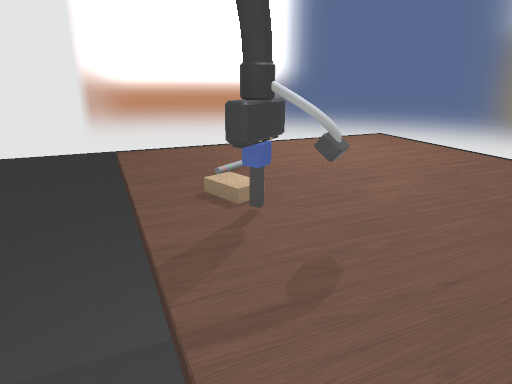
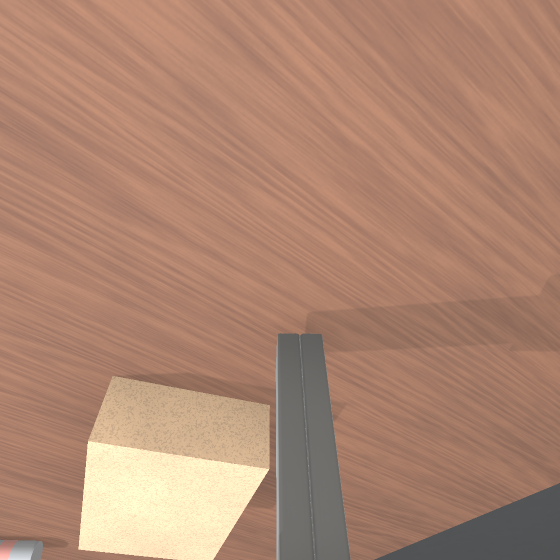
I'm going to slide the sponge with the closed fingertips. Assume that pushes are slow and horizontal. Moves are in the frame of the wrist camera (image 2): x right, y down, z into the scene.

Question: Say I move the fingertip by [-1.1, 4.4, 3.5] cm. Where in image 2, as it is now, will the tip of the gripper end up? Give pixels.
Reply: [267, 441]

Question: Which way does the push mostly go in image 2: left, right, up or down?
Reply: down

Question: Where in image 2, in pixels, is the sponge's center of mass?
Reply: [168, 481]

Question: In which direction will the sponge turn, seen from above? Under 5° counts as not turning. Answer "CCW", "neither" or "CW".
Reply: CW

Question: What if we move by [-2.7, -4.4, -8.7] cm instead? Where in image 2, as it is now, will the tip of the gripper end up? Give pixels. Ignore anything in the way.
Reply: [123, 131]
